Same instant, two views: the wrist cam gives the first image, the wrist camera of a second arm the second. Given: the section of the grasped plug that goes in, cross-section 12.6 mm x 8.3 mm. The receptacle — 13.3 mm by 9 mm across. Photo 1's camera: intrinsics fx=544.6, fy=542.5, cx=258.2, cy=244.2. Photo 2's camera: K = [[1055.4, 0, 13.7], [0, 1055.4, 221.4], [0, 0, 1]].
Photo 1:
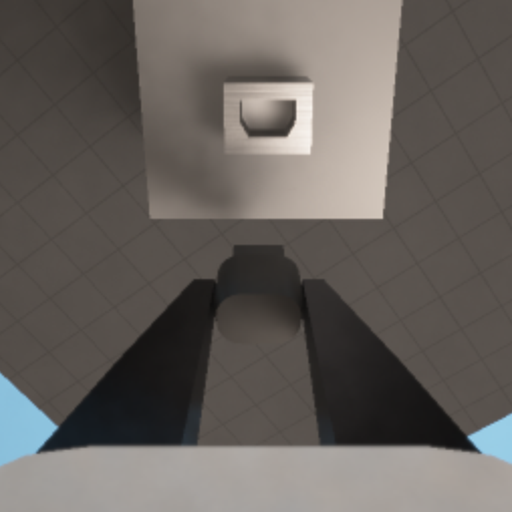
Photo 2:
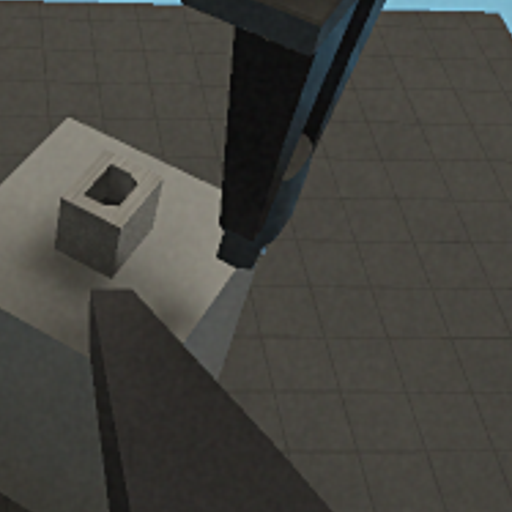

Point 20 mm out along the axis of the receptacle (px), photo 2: (123, 125)
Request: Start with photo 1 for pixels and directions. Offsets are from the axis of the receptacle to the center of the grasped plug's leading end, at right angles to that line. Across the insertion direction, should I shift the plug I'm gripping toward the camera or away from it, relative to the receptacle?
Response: I should shift it toward the camera.
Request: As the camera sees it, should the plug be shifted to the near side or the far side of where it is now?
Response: the near side
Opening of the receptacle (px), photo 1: (267, 119)
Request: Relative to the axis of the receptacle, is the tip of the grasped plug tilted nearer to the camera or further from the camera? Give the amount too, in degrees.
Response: Nearer, 1°
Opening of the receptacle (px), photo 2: (112, 187)
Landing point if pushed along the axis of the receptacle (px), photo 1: (258, 254)
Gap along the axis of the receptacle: 3.0 mm
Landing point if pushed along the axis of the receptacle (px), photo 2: (241, 258)
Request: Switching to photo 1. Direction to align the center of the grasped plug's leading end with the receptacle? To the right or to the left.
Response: Right
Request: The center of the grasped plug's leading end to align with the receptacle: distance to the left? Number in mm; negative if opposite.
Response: -3.3
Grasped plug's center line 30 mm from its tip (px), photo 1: (258, 317)
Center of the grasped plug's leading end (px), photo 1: (258, 259)
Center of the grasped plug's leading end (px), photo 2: (244, 250)
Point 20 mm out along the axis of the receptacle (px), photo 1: (269, 134)
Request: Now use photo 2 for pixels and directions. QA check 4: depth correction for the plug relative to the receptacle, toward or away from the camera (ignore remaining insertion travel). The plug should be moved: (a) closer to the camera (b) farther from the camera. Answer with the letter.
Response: b
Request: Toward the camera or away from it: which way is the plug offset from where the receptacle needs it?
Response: Toward
